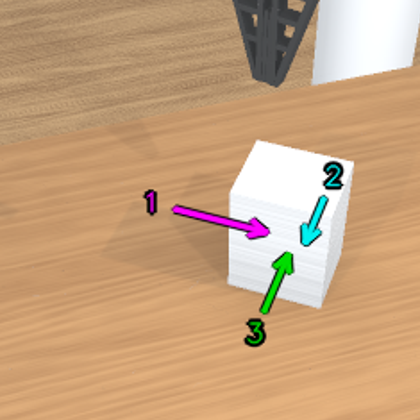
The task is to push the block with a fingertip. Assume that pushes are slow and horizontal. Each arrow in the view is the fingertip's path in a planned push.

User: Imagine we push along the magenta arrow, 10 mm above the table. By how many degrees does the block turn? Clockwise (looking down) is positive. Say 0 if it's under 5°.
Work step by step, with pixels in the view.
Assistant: The push goes from (175, 209) to (265, 231).
In the view, it goes mostly right.
The center of mass is at (288, 225). Projected to the push's height, it's at (286, 257).
The push's line passes above the center of mass.
Pushing right, above the center of mass, turns it clockwise.
Answer: 28
